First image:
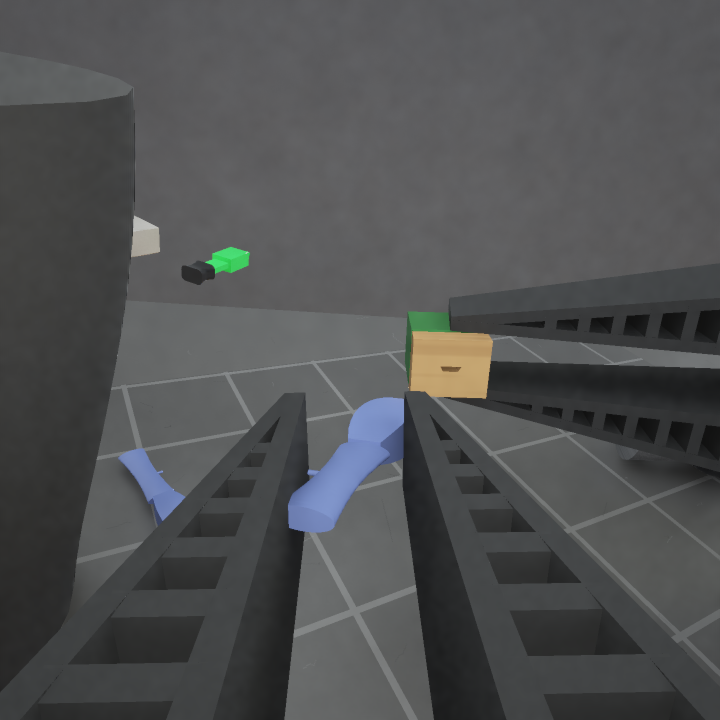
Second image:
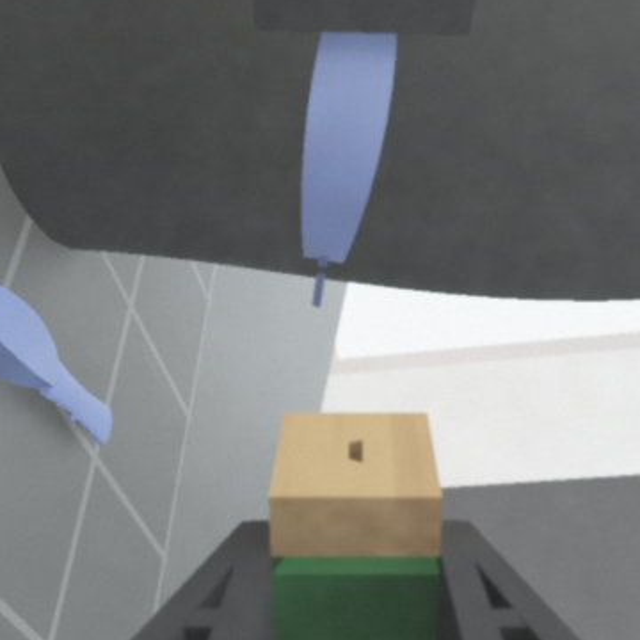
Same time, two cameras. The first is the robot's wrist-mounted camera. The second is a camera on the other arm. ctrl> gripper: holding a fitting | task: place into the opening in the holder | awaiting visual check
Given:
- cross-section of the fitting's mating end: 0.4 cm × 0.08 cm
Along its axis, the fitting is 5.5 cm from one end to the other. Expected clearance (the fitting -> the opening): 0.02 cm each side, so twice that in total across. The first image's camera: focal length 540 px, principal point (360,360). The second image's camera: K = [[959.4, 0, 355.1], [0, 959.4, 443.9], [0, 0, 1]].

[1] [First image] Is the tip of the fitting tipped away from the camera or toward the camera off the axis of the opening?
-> Away
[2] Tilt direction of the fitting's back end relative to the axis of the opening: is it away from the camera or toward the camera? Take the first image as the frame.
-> Toward
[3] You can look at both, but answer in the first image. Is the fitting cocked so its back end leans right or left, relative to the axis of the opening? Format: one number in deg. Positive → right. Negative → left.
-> -14
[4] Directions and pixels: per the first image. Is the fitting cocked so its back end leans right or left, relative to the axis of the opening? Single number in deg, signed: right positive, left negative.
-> -14
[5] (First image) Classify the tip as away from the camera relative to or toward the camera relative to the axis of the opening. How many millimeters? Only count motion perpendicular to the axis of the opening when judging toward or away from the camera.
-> Away, 1 mm
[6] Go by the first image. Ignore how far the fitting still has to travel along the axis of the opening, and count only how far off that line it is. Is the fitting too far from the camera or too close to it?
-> Too far from the camera, by 1 mm.
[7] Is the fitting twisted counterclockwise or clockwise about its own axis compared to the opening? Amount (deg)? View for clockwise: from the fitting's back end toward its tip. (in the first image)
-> Counterclockwise, 2 degrees
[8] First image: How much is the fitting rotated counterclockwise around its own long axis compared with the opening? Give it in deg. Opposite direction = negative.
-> 2
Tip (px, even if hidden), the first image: (410,402)
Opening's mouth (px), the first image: (450,369)
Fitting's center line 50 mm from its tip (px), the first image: (317,501)
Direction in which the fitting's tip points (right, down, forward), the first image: [0.32, -0.18, 0.93]
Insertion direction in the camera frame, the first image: [0.02, -0.36, 0.93]
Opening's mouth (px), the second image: (355,450)
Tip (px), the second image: (315,306)
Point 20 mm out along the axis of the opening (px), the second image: (355,224)
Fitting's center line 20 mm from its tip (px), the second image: (350,87)
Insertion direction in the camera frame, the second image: [0.00, 0.91, 0.42]
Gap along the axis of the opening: 10 mm
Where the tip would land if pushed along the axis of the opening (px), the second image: (317,409)
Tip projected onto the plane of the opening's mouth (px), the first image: (407,382)
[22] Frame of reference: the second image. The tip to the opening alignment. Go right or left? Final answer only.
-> Right
